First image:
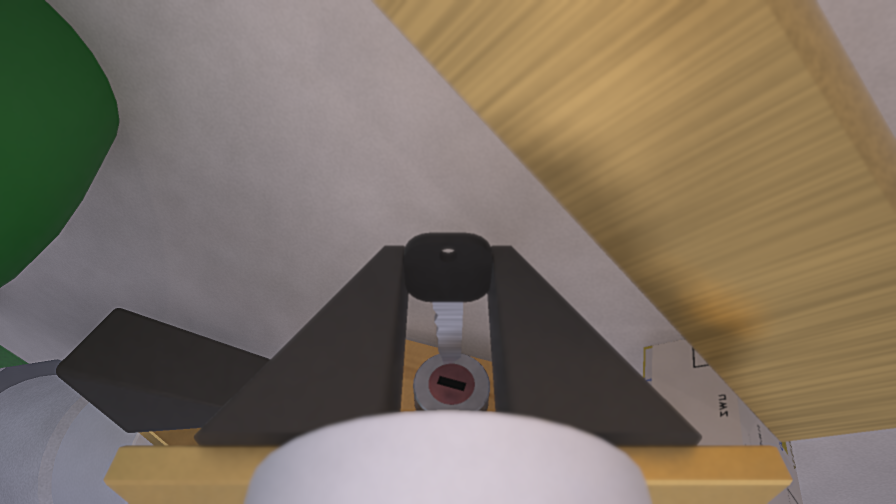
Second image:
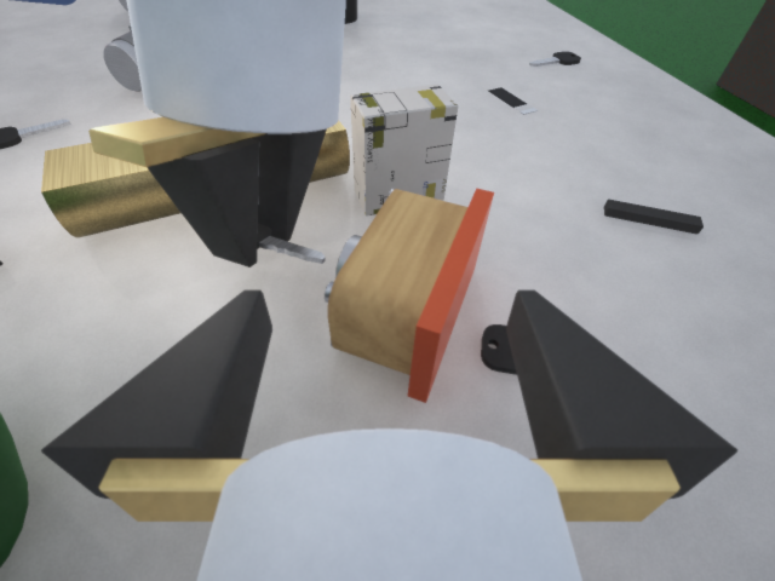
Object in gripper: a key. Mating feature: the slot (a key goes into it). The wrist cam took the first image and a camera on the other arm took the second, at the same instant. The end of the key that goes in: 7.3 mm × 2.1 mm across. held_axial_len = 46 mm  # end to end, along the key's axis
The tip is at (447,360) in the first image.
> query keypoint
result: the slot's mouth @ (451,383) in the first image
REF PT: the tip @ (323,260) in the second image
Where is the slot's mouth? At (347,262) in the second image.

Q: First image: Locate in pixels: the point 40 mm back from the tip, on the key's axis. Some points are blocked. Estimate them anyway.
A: (448,256)
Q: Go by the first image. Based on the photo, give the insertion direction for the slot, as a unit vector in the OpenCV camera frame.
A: [0.00, 0.72, 0.69]
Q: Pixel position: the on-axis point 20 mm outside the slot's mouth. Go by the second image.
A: (300,248)
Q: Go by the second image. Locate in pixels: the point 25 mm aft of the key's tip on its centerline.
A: (267,242)
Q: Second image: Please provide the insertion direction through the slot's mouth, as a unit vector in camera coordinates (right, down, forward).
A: [0.93, 0.29, -0.22]
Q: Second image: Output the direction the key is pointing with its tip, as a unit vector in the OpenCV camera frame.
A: [0.93, 0.30, -0.22]
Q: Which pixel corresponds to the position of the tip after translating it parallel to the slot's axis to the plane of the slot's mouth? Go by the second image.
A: (346,267)
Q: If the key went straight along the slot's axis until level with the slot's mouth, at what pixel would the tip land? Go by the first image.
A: (447,379)
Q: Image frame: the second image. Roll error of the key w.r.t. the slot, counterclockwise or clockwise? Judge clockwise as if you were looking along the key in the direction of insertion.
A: Counterclockwise
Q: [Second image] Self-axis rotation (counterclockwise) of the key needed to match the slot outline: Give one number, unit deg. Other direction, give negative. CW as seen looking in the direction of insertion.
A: -17
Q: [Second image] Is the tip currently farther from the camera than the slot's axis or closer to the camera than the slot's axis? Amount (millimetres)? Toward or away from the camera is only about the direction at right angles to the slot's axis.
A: Closer, 0.3 mm
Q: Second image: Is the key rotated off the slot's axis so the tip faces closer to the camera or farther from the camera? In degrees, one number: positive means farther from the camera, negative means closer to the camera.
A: 0
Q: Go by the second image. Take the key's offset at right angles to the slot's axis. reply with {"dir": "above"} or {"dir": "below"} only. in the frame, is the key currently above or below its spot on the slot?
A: {"dir": "below"}
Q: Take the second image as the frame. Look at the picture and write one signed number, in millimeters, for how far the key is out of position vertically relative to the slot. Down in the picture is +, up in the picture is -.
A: +1.9 mm
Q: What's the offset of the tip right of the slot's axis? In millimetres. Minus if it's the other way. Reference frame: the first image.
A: -1.2
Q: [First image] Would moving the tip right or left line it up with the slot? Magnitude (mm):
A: Right, 1.2 mm
